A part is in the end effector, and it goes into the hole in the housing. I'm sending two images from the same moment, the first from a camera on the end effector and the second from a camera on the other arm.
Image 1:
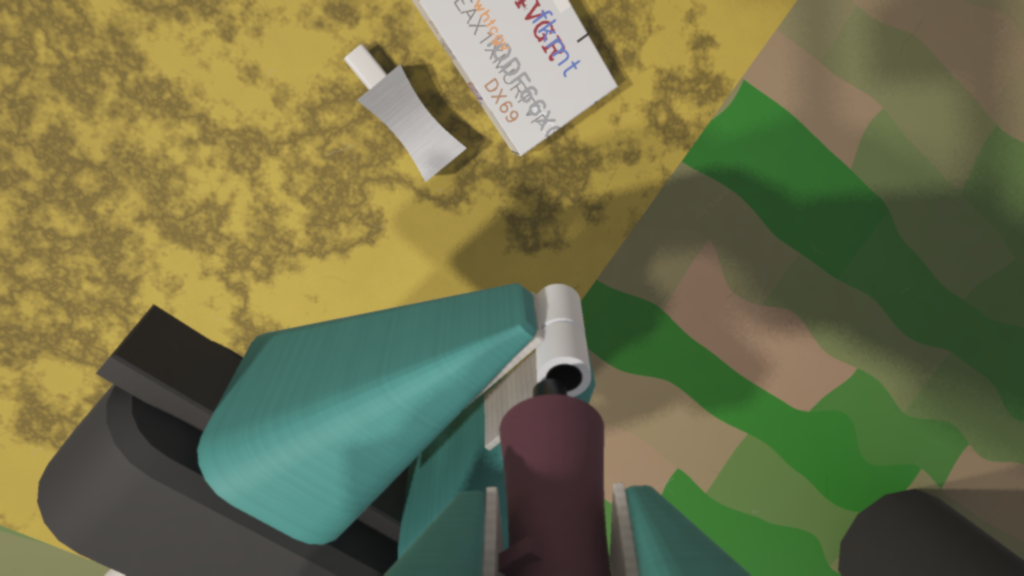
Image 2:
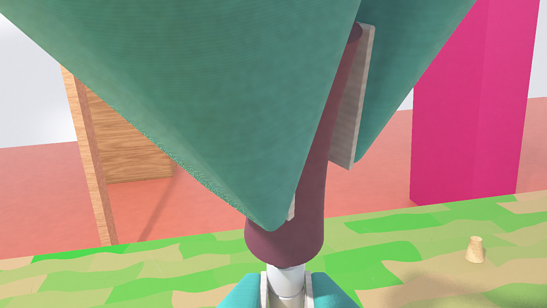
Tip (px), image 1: (549, 390)
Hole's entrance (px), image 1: (564, 378)
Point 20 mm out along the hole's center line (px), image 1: (572, 467)
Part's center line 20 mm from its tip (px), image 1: (554, 489)
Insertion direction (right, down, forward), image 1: [0.00, -0.54, 0.84]
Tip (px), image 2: (282, 258)
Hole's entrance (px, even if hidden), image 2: (285, 254)
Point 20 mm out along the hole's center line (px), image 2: (286, 189)
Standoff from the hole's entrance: 2 mm
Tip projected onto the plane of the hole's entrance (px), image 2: (282, 263)
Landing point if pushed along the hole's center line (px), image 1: (549, 383)

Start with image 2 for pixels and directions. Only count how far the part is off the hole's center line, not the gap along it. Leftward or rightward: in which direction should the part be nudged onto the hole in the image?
Rightward

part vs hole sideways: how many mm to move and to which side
1 mm, right

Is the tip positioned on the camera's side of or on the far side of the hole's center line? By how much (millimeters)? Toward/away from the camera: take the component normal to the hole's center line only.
3 mm to the camera's side

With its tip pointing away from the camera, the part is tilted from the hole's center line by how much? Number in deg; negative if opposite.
2.7

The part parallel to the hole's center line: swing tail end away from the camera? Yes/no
Yes

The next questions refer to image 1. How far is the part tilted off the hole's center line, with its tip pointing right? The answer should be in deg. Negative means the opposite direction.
0.3
